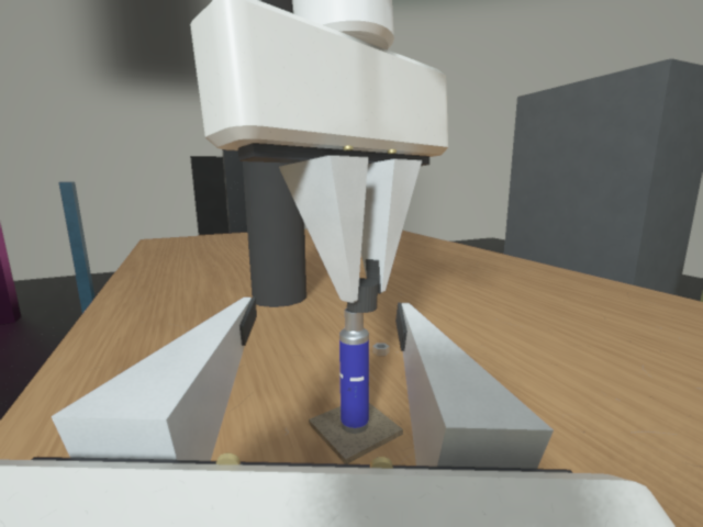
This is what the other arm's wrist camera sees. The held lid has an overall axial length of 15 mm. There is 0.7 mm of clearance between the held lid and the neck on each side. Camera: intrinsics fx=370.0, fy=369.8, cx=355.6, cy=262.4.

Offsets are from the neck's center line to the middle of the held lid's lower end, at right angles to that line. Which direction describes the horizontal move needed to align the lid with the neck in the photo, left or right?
Left

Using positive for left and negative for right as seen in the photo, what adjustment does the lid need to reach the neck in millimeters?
+4.6 mm
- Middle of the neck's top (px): (354, 309)
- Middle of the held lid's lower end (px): (361, 307)
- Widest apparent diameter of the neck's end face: 19 px
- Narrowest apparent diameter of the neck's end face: 7 px
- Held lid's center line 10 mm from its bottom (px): (362, 291)
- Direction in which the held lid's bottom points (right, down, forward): [-0.03, 0.97, 0.25]
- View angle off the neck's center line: 69.8 degrees
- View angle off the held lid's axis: 68.8 degrees
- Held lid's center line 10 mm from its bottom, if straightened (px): (361, 291)
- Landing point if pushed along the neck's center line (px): (361, 309)
